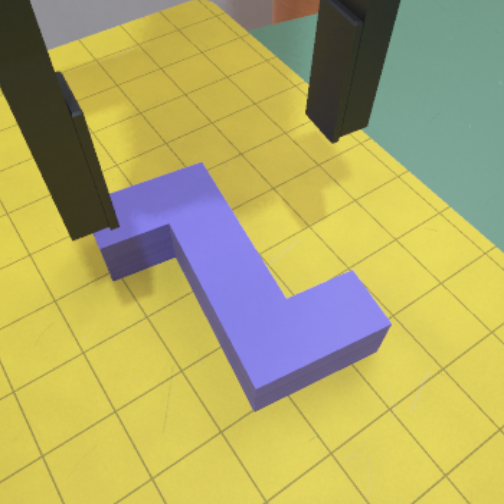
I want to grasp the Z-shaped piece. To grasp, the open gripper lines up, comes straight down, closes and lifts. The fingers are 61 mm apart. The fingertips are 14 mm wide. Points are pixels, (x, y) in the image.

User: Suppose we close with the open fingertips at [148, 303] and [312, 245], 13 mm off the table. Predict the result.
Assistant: It's held firmly, and lifts cleanly.
